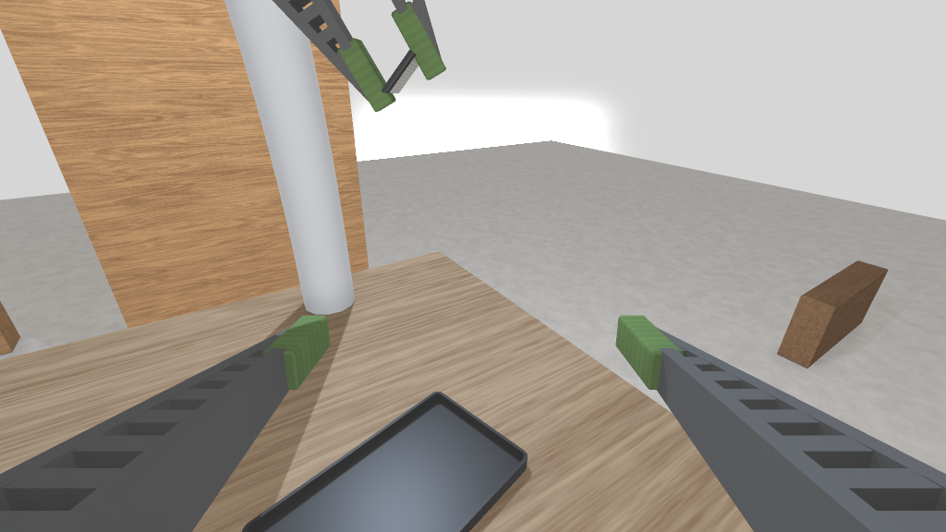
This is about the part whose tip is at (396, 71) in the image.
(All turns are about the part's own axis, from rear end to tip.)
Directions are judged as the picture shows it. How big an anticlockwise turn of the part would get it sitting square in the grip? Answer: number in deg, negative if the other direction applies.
-21
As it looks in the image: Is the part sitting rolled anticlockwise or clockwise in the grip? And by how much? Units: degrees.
anticlockwise, 21°
